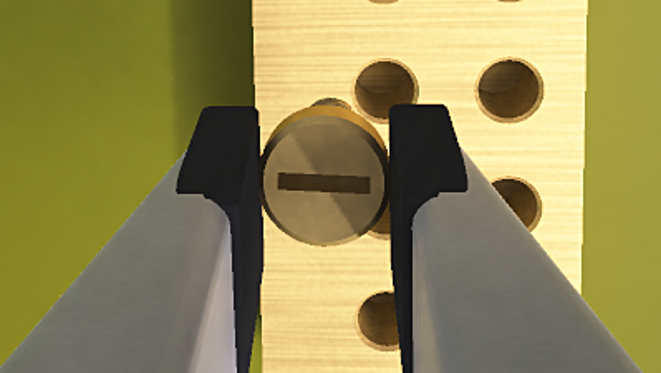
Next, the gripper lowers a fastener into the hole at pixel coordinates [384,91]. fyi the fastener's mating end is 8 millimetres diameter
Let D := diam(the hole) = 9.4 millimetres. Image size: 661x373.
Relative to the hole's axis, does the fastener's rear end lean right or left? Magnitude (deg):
1° left
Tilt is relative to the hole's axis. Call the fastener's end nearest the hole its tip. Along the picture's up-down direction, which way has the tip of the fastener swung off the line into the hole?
Downward
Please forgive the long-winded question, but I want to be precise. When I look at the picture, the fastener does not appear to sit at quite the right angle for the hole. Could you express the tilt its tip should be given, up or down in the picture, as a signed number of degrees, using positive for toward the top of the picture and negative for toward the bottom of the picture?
+4°
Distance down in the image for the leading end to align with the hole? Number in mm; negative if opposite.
0
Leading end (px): x=331, y=124
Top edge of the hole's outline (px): x=385, y=62
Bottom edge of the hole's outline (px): x=384, y=120
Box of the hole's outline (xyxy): [354, 62, 414, 119]
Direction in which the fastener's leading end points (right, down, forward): [0.10, -0.10, 0.99]
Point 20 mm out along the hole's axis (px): x=389, y=128
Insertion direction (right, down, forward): [0.08, -0.17, 0.98]
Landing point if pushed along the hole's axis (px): x=333, y=87
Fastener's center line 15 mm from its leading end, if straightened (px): x=329, y=158
